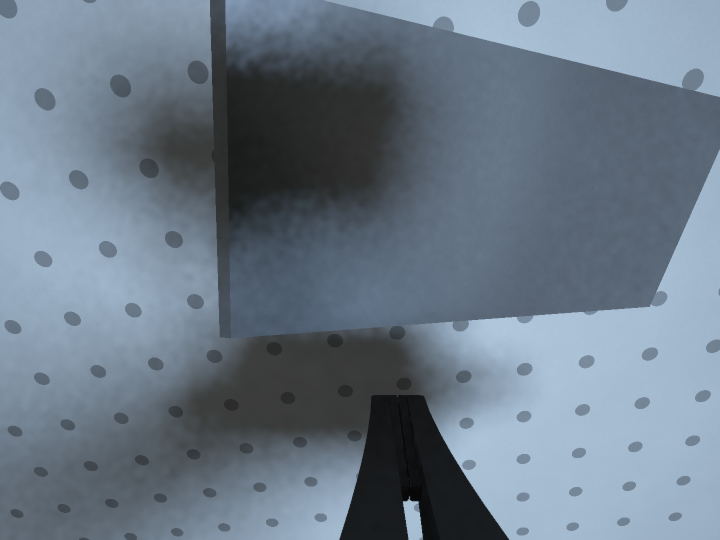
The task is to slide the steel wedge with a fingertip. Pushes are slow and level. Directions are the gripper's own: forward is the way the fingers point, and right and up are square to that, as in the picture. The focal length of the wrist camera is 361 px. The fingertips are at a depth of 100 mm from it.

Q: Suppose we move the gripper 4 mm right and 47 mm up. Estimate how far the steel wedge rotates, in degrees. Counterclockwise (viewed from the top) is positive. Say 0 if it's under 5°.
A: 0
